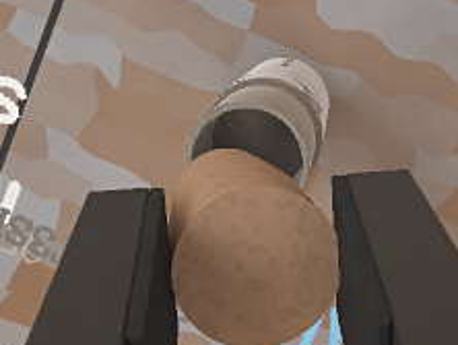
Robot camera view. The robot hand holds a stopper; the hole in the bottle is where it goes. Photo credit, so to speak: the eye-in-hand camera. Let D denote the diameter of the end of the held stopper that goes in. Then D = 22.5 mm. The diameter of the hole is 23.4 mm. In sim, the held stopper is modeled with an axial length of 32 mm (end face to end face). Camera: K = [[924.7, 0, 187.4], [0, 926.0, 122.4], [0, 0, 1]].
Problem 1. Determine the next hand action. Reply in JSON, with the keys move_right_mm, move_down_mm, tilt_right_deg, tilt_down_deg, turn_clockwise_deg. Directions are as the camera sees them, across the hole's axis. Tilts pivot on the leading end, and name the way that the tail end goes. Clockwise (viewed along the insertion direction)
{"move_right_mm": -0.1, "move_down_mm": 0.1, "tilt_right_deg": -15, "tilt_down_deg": -6, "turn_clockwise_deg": 0}

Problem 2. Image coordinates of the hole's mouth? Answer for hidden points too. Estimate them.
(246, 163)

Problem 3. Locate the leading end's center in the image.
(225, 198)

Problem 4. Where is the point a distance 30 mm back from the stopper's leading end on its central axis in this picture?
(255, 264)

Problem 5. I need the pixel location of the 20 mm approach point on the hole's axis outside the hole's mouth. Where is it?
(234, 182)

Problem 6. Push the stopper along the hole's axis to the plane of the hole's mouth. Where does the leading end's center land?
(246, 163)

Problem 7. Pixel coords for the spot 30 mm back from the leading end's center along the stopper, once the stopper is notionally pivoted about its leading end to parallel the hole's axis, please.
(198, 243)
